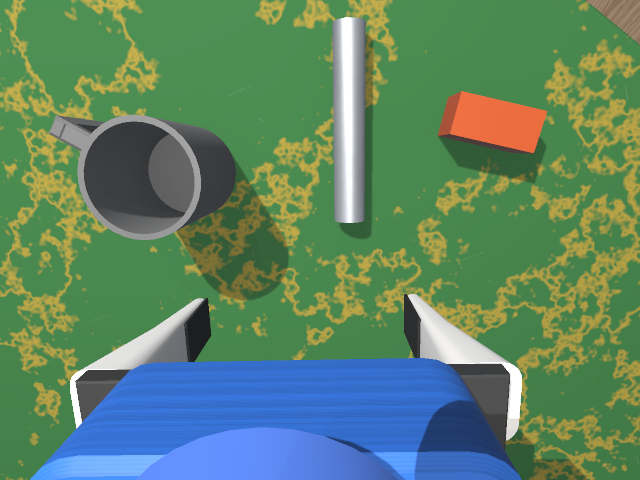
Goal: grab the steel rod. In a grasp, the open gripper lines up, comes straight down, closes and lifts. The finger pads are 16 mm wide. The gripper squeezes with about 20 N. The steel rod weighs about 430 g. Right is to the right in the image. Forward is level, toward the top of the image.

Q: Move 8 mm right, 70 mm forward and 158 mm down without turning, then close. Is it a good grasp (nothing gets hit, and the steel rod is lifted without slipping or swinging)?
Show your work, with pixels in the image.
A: Open fingertips: (276, 142) and (379, 138)
Their height above the table: 12 mm
Way in: clear.
The fingers overlap it by 11 mm from their tips.
Width at the pads: 22 mm
Once gripped, the pads press on it head-on.
Weight: about 430 g
Center of mass: (349, 126), 10 mm horizontally from the middle of where it's gripped
The pads can hold that.
Answer: Yes

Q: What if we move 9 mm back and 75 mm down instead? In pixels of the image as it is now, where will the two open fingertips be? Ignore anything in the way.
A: (247, 280) and (379, 277)

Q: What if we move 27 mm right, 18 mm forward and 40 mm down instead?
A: (288, 249) and (448, 245)

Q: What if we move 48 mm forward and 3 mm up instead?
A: (200, 193) and (410, 187)

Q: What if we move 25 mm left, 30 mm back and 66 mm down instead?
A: (201, 322) and (335, 319)

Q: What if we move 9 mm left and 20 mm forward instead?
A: (184, 267) and (382, 263)

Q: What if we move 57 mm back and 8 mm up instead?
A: (212, 458) and (401, 456)

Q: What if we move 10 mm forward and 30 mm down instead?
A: (227, 270) and (393, 267)

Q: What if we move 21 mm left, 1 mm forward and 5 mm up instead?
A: (150, 318) and (350, 314)
